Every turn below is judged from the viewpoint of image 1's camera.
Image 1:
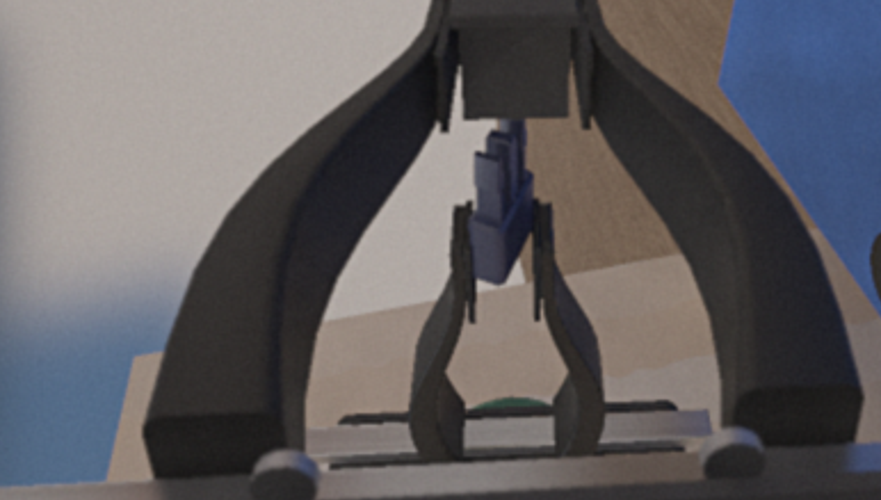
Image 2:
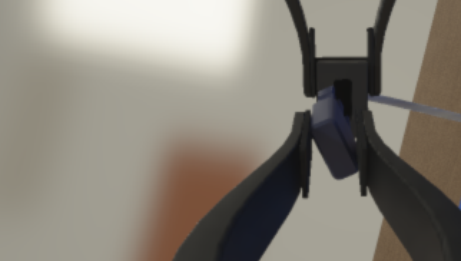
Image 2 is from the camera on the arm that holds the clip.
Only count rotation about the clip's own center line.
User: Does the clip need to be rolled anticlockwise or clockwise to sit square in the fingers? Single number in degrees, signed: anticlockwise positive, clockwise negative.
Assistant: 24

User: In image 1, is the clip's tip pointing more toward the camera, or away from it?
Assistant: toward

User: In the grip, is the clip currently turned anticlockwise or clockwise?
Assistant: clockwise
